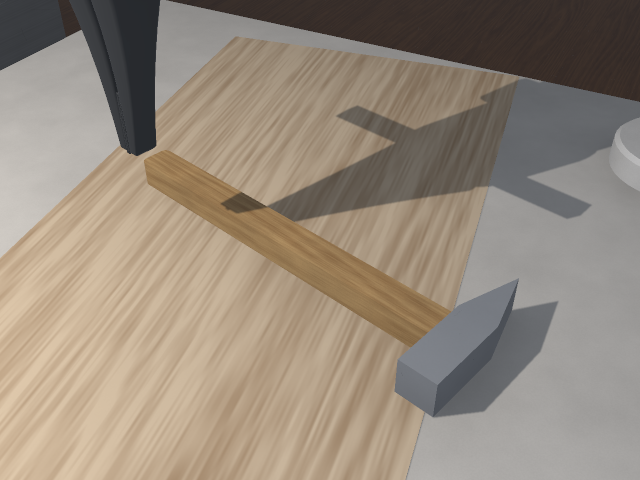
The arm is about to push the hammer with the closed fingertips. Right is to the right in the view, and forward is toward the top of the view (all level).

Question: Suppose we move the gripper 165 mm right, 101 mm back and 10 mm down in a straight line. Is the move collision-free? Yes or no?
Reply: Yes
